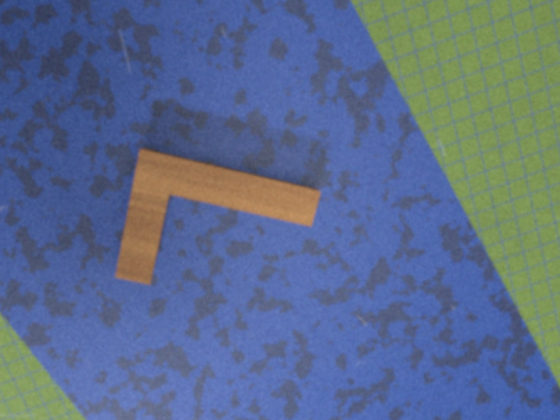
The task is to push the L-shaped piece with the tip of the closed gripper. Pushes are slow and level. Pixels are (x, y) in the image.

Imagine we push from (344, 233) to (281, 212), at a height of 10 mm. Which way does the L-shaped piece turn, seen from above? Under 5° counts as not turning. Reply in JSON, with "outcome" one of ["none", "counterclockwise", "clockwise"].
{"outcome": "none"}
